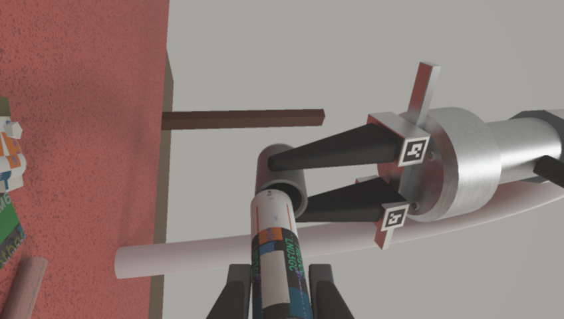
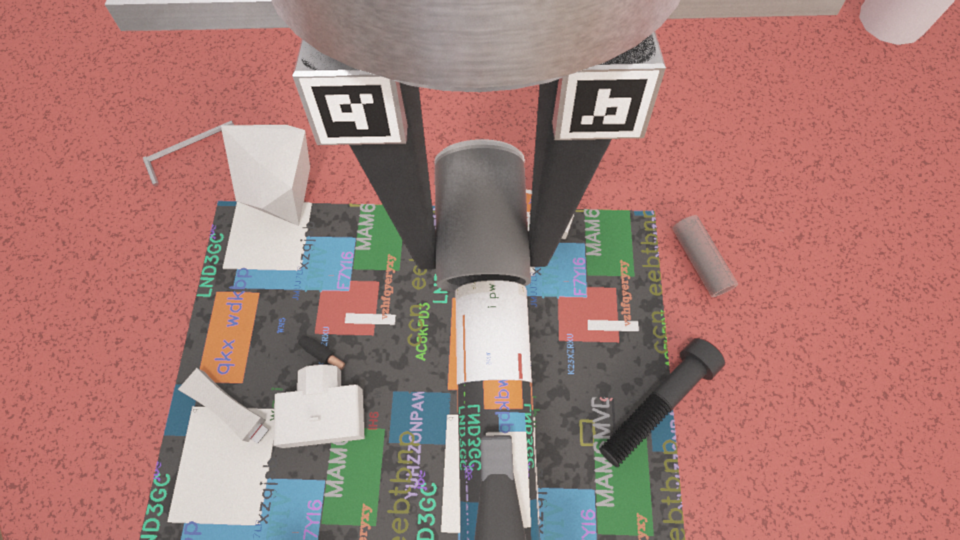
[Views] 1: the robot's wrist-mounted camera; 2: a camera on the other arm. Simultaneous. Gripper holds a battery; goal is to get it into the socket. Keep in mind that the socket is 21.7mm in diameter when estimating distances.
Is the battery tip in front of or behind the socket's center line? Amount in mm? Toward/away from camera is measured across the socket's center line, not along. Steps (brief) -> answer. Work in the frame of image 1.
Image 1: tip at [271, 205], socket at [280, 201]
Image 2: tip at [490, 289], socket at [483, 283]
Let g be the gap along the axis, d the offset away from image 1's camera, and s the offset to the right in image 1
s ≈ -5.1 mm
In image 1 it looks 1.8 mm out along the axis: 0.61 g + 0.79 d + 0.02 s = 1.8
In image 2 it looks 1.8 mm out along the axis: 0.98 g - 0.01 d - 0.21 s = 1.8
Solving: g = 0.8 mm, d = 1.8 mm
So: 1.8 mm behind
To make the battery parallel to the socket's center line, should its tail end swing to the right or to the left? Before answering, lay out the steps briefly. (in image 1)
Tip at [271, 205]
50 mm back along its center line: [279, 287]
If it were straight, that would be at [270, 288]
The difference has a component of 9.1 px to the right
At about 2.63 px/mm, that's 9.1 / 2.63 = 3.5 mm
Its tail end leans asin(3.5 / 50) = 4° that way, so its tip points to the left
So: Left
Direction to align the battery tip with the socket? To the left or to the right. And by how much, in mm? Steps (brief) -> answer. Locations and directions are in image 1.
Tip at [271, 205], socket at [280, 201]
Gap along the axis ≈ 0.8 mm
Pushed straight in, it lands at [271, 204]
Its miss has a component of 9.9 px to the left
Scale that way ≈ 1.96 px/mm
Offset = 9.9 / 1.96 = 5.1 mm
So: 5.1 mm right
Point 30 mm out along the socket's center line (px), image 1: [282, 244]
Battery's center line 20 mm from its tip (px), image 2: [493, 356]
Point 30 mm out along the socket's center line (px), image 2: [487, 389]
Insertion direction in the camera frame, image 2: [-0.03, -0.97, 0.24]
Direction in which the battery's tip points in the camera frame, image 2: [-0.03, -0.95, 0.30]
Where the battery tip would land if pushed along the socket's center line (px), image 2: [490, 287]
